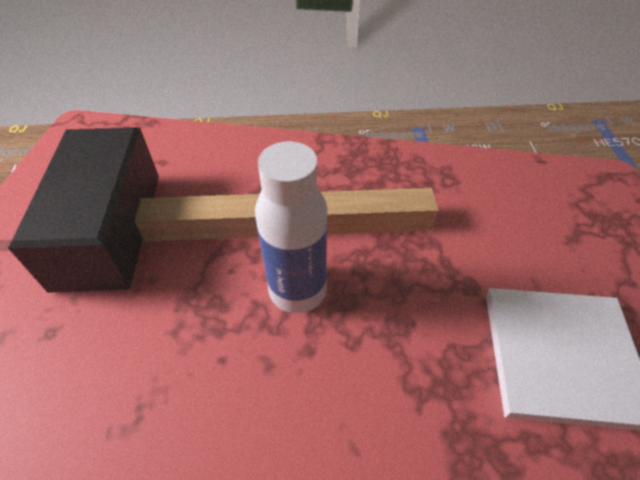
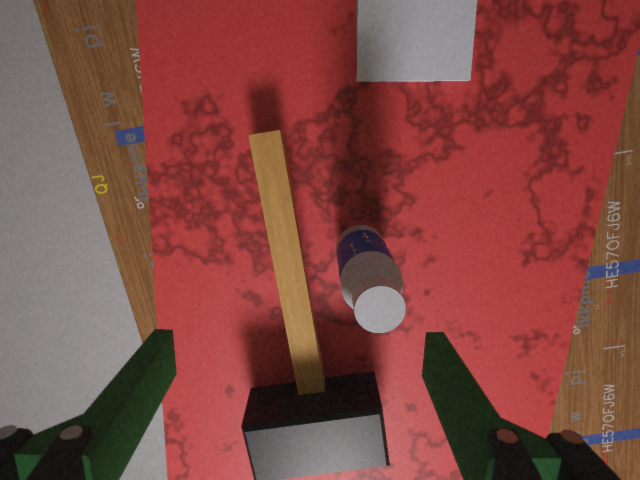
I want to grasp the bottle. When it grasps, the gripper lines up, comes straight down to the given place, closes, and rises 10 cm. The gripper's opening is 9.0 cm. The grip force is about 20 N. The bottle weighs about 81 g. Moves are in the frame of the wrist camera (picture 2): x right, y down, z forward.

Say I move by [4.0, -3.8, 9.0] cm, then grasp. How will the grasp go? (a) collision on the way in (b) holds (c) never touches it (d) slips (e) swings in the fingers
c

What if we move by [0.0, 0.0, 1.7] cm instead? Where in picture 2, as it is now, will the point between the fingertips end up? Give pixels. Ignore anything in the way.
[301, 342]

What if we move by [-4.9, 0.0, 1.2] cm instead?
[174, 345]

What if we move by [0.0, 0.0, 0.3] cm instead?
[300, 351]

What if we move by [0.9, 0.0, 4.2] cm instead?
[323, 329]

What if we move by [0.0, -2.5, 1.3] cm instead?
[301, 281]

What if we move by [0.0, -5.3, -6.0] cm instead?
[286, 184]
